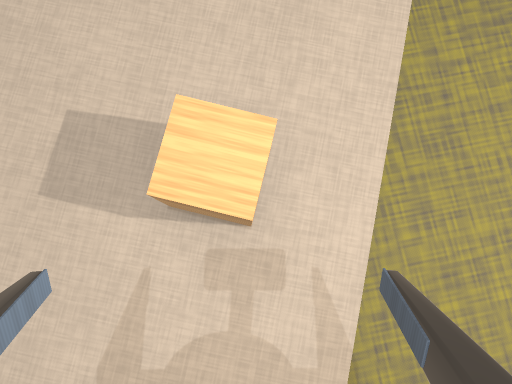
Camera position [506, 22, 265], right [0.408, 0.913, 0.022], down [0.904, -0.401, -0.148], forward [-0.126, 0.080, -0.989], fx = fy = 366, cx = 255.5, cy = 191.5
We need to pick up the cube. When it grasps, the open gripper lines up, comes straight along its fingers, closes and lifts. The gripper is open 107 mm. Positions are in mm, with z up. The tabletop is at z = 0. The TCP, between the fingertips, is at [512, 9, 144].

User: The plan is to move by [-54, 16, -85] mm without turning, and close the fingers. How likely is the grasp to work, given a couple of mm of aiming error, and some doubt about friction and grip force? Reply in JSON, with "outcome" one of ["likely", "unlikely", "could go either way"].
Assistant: {"outcome": "likely"}
